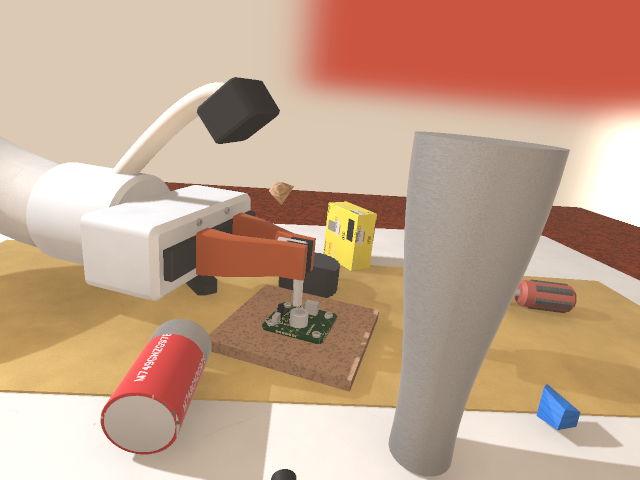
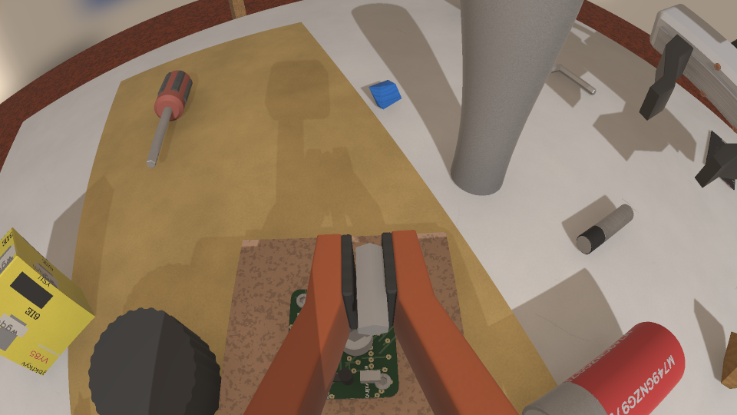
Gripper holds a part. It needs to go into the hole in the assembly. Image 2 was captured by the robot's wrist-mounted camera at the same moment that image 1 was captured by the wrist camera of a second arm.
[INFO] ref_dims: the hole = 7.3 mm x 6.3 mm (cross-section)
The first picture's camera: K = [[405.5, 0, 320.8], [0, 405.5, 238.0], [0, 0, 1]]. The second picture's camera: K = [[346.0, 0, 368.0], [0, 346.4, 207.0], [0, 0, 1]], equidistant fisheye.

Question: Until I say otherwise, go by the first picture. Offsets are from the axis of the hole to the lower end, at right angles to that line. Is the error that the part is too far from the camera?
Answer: No

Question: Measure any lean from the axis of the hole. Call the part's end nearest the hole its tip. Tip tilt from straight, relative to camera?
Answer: 3° away from the camera.

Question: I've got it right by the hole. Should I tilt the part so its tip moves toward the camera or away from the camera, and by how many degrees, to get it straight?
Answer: Tip toward the camera, 3°

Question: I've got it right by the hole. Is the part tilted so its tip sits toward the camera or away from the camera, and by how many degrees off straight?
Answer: Tip away from the camera, 3°

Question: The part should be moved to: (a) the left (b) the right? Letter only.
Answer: b

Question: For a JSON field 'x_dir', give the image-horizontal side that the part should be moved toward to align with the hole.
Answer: right
